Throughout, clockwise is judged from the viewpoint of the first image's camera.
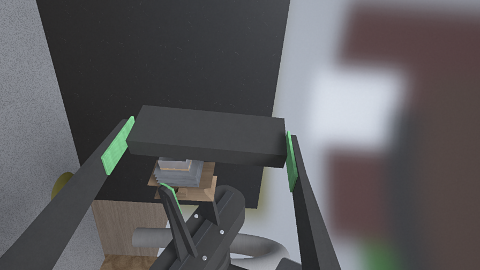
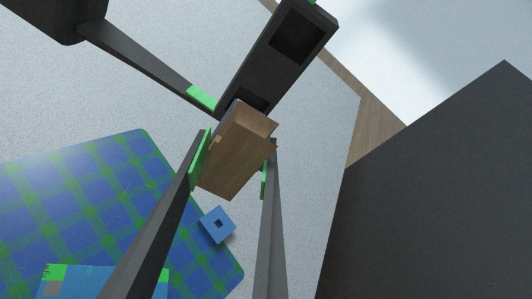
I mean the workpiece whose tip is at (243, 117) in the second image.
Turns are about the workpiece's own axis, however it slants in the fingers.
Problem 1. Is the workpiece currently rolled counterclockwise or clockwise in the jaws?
Counterclockwise
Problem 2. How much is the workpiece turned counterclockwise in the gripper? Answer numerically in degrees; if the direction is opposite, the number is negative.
28
